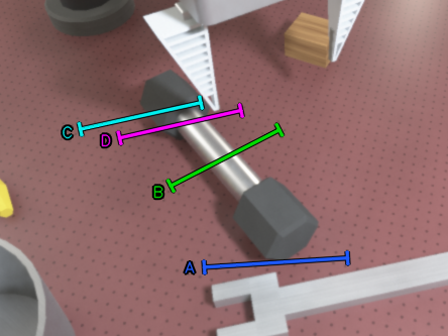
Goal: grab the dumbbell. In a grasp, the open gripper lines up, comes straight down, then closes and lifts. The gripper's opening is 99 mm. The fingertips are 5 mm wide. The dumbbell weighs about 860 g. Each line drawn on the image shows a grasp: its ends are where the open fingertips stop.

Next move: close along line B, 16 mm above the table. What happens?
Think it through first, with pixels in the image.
Open fingertips: (170, 185) and (279, 129)
Way in: clear.
The fingers overlap it by 16 mm from their tips.
Width at the pads: 24 mm
Once gripped, the pads press on it head-on.
Weight: about 860 g
Center of mass: (220, 156), 2 mm horizontally from the middle of where it's gripped
The pads can hold that.
Answer: It's held firmly, and lifts cleanly.
